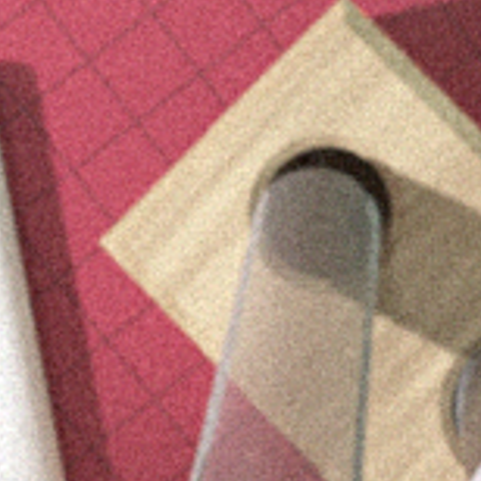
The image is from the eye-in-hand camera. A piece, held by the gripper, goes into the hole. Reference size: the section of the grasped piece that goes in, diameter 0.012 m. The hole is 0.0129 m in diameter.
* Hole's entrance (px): [326, 213]
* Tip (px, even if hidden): [317, 223]
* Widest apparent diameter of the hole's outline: 135 px
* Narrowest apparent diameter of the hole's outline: 132 px
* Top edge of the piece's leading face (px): [315, 170]
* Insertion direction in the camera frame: [0.03, 0.11, 0.99]
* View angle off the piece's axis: 26 degrees
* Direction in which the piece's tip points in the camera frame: [0.04, -0.26, 0.97]
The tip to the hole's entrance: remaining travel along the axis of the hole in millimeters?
Hard to tell when looking along the axis: about 0 to 7 mm. A side view would settle it.
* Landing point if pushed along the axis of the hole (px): [318, 220]
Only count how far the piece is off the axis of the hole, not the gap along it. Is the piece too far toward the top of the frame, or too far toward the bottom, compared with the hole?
Too far toward the bottom
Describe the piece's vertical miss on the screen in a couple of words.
Too far down
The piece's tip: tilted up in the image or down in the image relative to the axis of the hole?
Up
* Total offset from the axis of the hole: 1 mm
